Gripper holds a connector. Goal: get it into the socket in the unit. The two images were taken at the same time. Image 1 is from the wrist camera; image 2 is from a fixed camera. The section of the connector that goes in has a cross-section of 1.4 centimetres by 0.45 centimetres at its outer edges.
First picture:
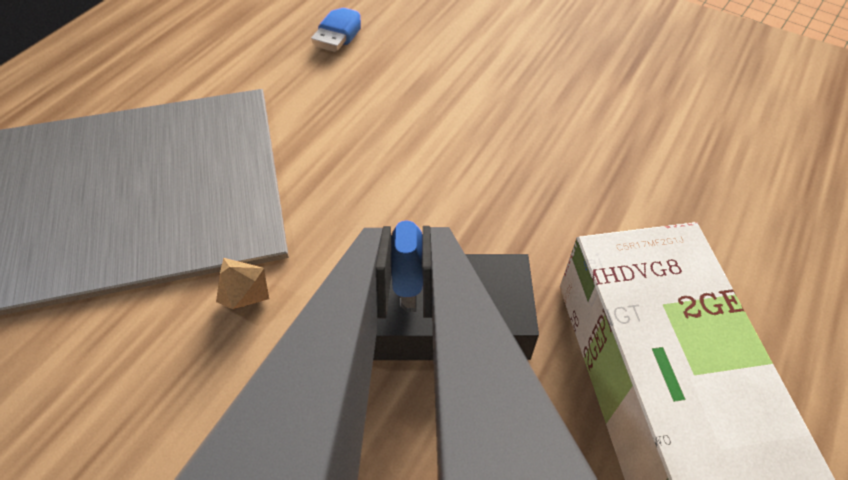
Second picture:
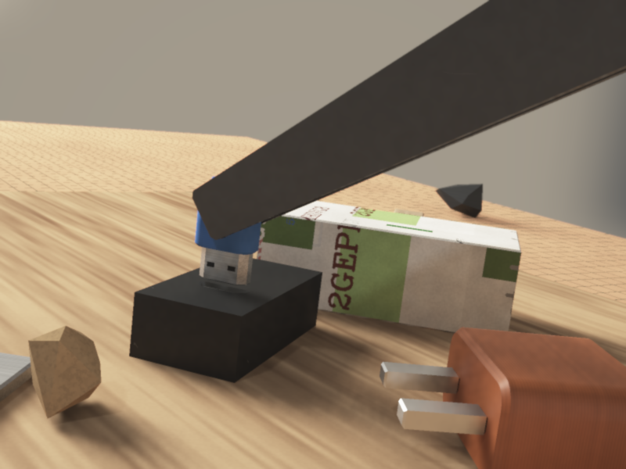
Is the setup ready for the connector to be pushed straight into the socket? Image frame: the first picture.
Yes. It's lined up and straight, so guide it straight in.
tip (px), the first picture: (408, 289)
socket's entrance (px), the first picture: (408, 292)
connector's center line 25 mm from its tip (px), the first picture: (406, 241)
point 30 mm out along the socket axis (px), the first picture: (407, 235)
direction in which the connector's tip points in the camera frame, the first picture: [0.00, 0.60, 0.80]
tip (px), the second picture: (223, 280)
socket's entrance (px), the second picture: (221, 287)
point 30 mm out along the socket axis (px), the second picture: (232, 178)
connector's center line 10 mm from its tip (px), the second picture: (226, 244)
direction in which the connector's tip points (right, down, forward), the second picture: [-0.11, 0.97, 0.19]
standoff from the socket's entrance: 2.1 mm
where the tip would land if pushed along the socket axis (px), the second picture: (222, 287)
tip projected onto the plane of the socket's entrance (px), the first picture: (408, 292)
